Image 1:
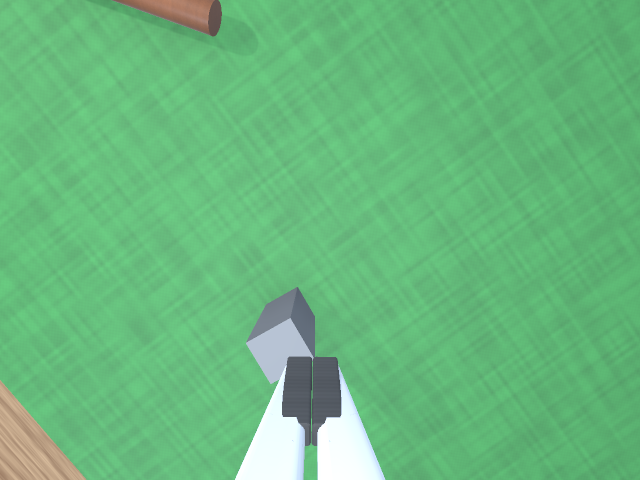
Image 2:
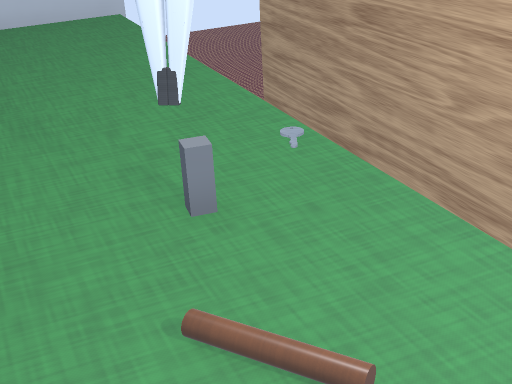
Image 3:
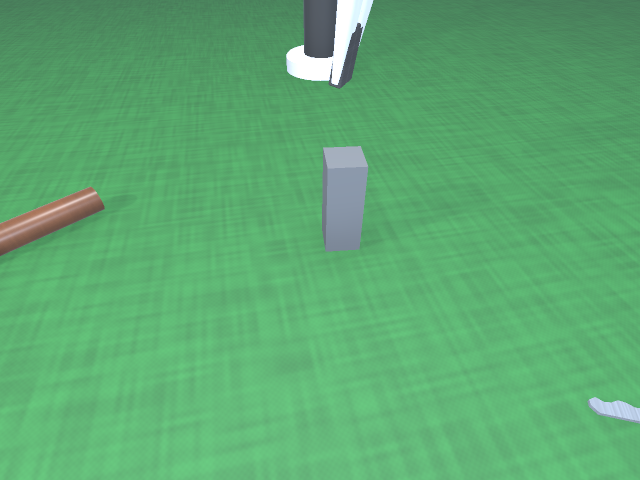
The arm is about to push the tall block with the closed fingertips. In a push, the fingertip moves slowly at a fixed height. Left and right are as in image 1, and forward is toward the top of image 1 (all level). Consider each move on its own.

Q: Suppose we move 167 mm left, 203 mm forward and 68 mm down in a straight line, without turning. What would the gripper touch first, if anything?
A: Nothing

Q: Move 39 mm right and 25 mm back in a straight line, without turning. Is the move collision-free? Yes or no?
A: Yes
